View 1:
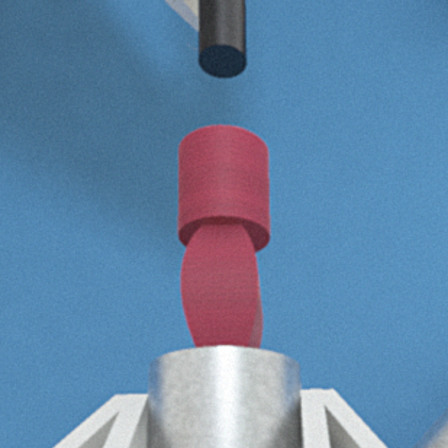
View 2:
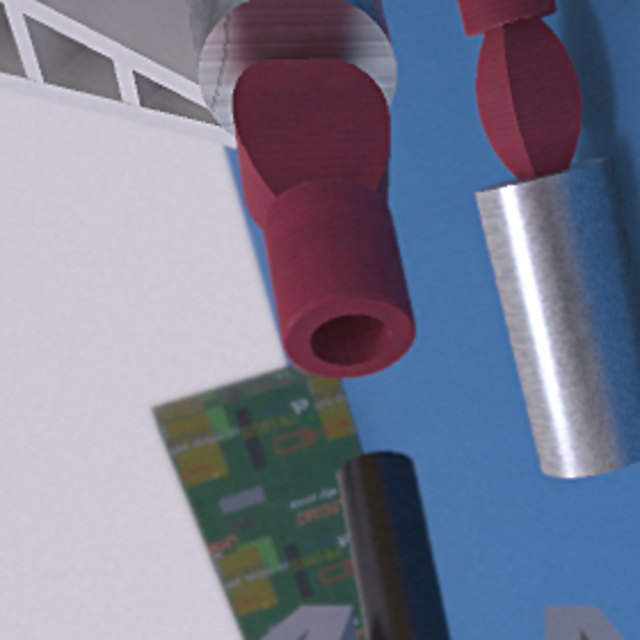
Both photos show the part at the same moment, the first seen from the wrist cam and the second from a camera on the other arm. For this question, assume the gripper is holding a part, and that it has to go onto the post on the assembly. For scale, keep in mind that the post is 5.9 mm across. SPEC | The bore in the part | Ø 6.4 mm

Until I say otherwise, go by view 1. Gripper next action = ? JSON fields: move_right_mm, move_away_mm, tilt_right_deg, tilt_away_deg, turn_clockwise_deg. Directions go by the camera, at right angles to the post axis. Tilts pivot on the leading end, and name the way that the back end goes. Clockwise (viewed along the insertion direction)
{"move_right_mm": 0.0, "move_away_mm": 0.0, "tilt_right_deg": 0, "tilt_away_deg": 0, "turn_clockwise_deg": 0}
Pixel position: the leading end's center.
(223, 151)
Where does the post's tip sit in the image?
(222, 62)
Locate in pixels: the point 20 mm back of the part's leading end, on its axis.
(225, 312)
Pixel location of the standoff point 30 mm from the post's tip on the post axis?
(225, 297)
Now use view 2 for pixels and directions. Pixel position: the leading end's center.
(350, 340)
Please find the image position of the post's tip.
(376, 471)
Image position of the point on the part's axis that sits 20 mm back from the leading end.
(311, 141)
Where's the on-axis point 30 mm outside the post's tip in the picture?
(315, 158)
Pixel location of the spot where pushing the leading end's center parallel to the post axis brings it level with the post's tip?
(376, 472)
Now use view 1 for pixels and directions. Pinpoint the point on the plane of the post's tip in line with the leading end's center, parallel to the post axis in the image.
(222, 61)
